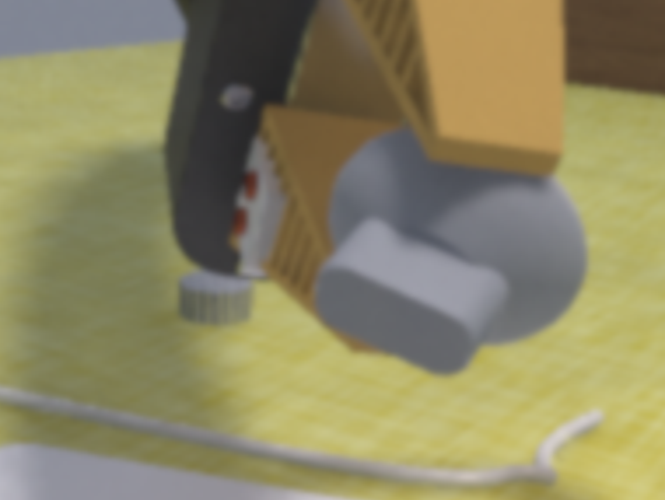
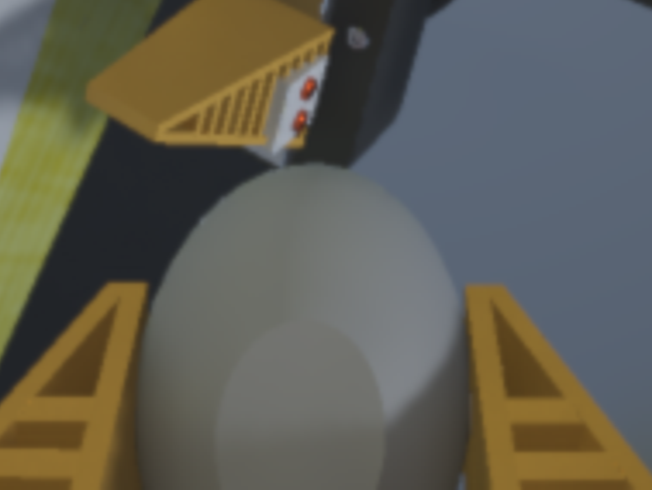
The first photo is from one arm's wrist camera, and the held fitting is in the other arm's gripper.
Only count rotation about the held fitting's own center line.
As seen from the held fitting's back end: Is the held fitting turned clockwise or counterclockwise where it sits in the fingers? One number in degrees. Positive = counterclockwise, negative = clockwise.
-4
